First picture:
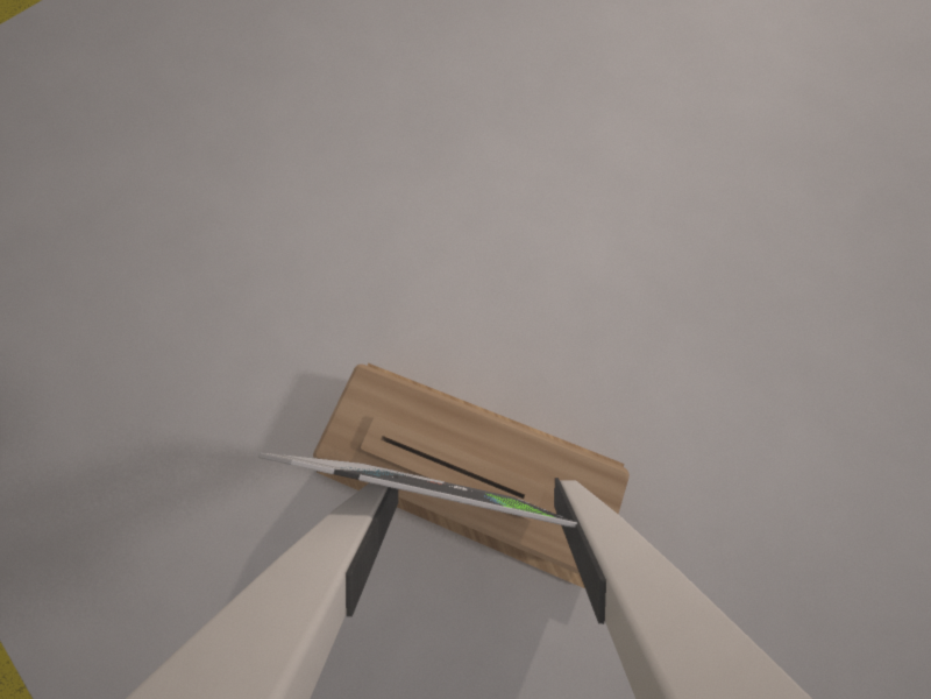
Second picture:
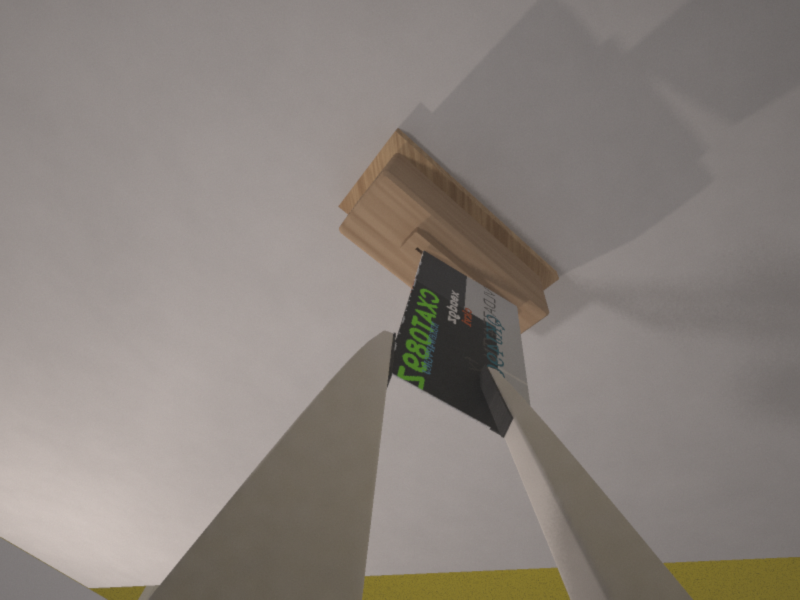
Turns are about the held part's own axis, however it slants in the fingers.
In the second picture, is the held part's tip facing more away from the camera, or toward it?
Away
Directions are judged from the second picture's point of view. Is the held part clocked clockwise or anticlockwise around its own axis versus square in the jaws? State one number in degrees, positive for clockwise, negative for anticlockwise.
11
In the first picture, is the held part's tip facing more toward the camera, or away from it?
Away
